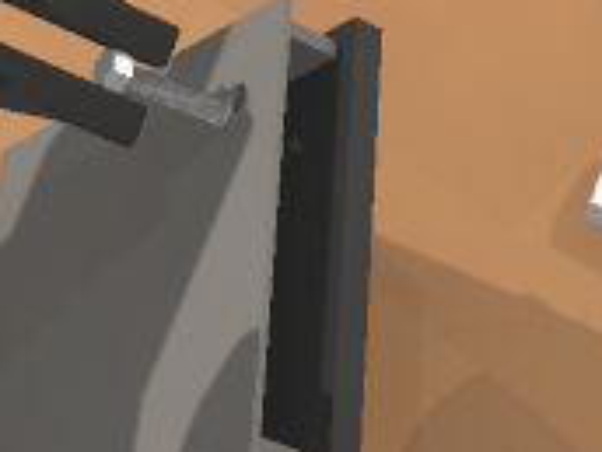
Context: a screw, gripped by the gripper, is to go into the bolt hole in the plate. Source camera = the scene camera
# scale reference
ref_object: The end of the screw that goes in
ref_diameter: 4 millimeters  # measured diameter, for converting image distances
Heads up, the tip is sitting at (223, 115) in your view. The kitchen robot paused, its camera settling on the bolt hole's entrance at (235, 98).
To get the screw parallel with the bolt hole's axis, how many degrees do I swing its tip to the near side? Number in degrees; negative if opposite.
-1
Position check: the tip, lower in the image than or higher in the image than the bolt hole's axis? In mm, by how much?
3.4 mm lower
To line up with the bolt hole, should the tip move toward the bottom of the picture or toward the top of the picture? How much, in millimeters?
3.4 mm up
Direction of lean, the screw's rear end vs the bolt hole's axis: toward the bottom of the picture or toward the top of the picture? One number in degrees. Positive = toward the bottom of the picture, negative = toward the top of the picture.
2
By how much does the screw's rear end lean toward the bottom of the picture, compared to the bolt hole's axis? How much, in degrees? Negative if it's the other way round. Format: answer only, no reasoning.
2
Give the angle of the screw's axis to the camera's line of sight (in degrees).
60
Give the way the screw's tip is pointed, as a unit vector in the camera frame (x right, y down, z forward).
[0.82, 0.36, 0.46]
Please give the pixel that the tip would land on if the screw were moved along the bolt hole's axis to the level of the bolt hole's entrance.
(228, 118)
